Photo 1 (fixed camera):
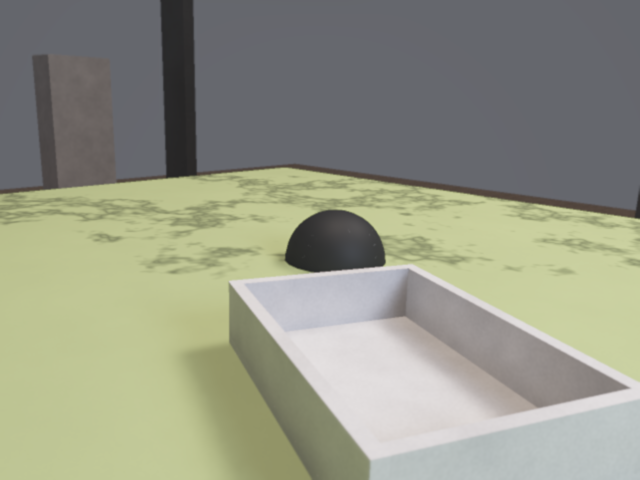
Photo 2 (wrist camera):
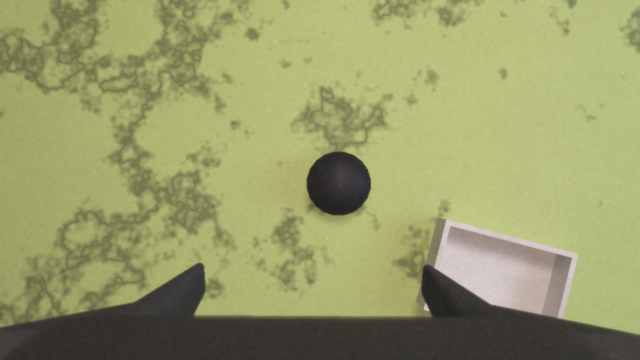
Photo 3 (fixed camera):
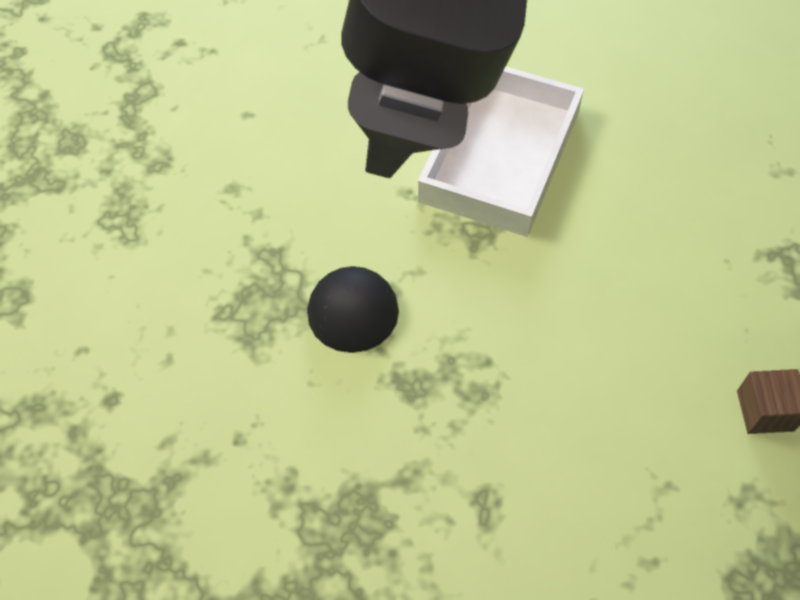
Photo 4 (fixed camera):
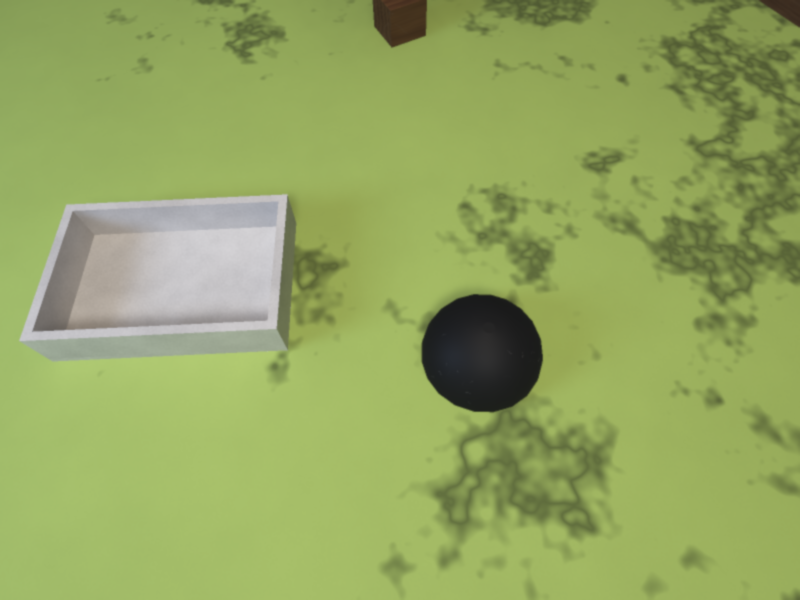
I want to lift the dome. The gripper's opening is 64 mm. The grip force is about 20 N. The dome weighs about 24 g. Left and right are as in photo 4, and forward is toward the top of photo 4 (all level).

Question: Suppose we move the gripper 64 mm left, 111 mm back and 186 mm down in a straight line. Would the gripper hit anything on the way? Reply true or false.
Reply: false
